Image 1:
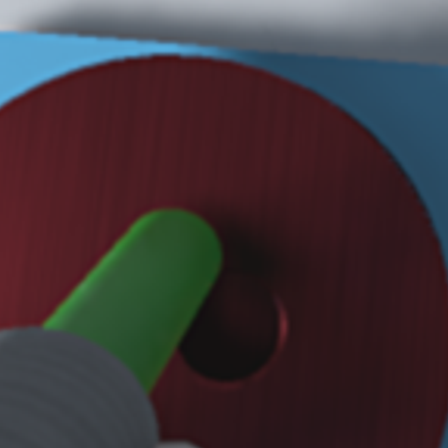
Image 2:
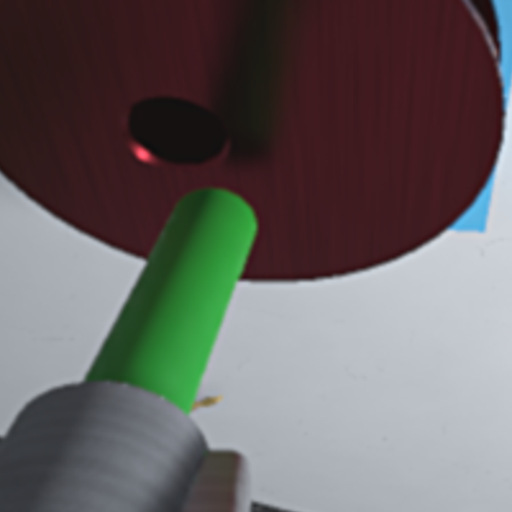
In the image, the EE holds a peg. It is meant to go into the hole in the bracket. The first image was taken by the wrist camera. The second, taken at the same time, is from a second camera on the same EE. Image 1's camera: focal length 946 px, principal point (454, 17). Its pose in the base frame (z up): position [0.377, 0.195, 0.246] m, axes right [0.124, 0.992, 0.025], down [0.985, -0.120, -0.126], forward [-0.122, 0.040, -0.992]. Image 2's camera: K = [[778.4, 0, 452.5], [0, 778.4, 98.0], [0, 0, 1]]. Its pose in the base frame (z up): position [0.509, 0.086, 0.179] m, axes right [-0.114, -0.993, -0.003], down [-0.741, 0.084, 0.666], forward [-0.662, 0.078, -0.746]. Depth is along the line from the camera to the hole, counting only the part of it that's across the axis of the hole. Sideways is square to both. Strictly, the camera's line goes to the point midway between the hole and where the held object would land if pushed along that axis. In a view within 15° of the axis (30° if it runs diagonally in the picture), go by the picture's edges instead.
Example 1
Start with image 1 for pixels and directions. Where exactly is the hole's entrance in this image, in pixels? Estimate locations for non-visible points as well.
(226, 328)
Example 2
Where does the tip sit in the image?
(174, 253)
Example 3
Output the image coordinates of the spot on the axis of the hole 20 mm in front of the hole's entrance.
(199, 353)
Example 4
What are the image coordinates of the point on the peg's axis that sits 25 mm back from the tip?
(126, 319)
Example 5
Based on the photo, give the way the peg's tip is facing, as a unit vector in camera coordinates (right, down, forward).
[-0.01, -0.14, 0.99]
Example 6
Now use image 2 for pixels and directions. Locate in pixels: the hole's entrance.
(176, 135)
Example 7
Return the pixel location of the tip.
(215, 220)
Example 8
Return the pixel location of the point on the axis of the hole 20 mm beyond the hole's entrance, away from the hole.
(146, 213)
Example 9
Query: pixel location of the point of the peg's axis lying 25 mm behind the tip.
(178, 304)
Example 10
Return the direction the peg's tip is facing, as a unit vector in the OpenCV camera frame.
[-0.01, -0.45, 0.89]
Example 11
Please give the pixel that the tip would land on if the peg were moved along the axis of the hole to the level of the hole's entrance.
(226, 184)
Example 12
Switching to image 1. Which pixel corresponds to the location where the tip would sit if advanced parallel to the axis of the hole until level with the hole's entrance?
(188, 247)
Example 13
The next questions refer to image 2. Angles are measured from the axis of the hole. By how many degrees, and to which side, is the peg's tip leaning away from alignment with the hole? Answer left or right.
5 degrees, right
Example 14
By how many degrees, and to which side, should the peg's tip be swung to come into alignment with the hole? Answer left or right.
5 degrees, left
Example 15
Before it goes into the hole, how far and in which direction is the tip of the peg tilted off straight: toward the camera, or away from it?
14° away from the camera
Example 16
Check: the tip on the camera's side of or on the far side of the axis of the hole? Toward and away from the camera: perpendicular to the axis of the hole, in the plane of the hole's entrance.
far side
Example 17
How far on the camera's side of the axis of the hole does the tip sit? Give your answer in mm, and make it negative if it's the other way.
-10
